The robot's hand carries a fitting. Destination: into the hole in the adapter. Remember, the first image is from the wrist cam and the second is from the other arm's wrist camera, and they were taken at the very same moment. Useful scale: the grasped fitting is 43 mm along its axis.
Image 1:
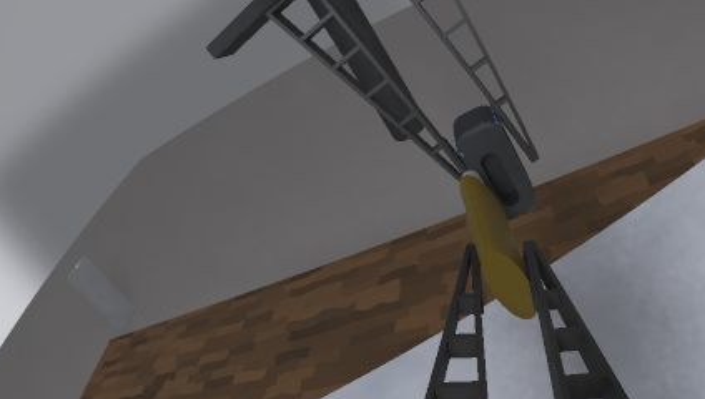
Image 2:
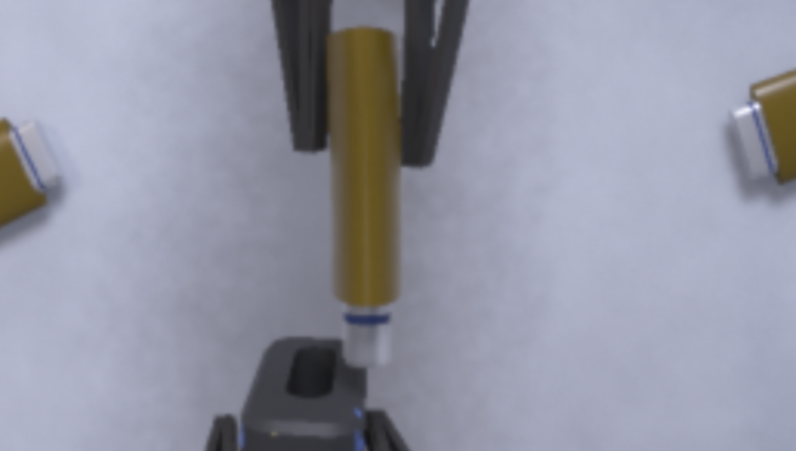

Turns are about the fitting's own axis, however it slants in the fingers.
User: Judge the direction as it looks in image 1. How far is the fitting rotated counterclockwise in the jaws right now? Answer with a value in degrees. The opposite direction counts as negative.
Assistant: 25

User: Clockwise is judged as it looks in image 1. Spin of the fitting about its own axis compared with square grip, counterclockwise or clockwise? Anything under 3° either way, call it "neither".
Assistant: Counterclockwise

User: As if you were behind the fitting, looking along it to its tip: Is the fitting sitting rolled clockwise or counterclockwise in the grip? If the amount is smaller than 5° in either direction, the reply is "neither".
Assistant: Counterclockwise
